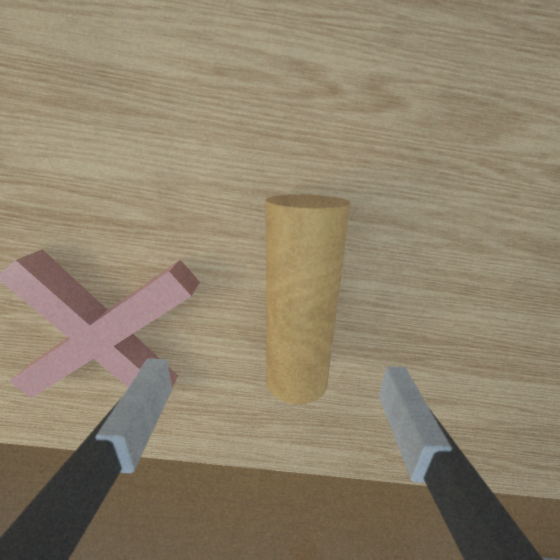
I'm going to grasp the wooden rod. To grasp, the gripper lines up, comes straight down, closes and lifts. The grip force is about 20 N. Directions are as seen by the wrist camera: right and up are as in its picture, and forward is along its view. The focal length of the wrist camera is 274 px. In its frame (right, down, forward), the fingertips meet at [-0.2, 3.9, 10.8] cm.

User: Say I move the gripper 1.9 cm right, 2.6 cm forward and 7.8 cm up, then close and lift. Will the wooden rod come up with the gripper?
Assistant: Yes.

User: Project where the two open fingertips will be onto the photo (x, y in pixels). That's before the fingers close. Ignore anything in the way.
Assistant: [231, 195] and [401, 201]

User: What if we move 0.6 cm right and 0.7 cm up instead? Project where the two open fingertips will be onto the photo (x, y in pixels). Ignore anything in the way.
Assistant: [186, 358] and [398, 365]

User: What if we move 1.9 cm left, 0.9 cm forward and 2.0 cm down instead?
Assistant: [133, 414] and [328, 420]
